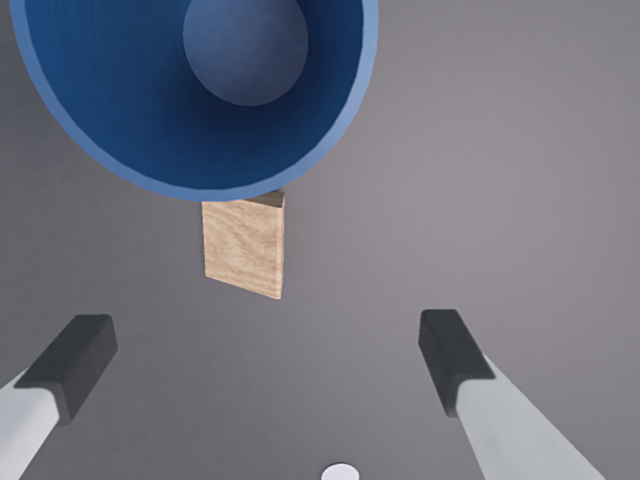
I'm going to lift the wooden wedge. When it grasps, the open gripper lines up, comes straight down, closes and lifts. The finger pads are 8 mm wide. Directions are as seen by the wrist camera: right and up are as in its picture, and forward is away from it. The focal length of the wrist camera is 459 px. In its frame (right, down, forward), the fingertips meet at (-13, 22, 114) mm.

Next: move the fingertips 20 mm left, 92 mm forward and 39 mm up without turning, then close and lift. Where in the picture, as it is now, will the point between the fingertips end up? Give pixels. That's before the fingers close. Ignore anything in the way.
(248, 202)

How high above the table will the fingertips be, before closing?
25 mm

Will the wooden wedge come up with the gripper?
No.

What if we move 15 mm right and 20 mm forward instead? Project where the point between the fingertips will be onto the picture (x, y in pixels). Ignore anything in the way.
(327, 316)

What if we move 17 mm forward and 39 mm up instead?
(275, 182)

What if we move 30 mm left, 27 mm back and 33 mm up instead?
(97, 181)

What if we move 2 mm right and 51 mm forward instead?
(291, 302)
